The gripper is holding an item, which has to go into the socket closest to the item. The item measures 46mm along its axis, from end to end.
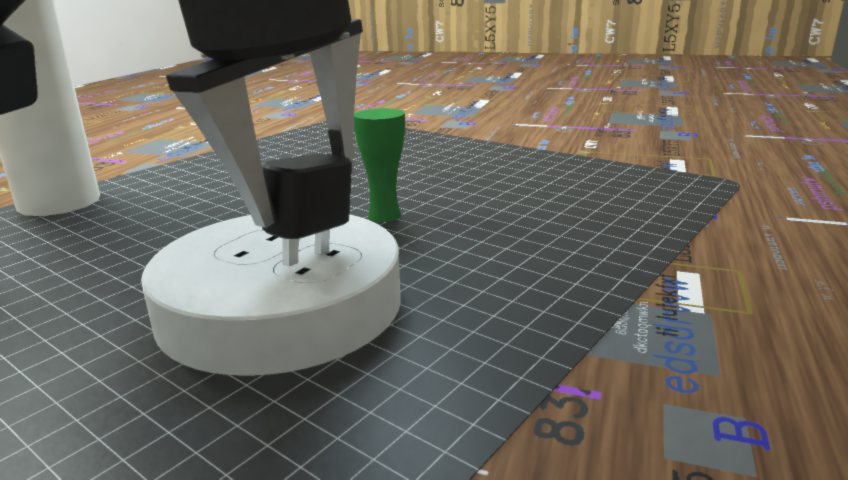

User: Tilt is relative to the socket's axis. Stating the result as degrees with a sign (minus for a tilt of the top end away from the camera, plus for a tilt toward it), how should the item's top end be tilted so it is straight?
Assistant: +5°

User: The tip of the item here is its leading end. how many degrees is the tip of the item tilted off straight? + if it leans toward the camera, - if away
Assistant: +5°

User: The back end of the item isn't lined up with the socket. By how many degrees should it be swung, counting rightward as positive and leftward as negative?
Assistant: -7°

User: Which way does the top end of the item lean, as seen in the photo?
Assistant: Right

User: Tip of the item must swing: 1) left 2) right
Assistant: 2

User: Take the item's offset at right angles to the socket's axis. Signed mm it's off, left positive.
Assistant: 5 mm
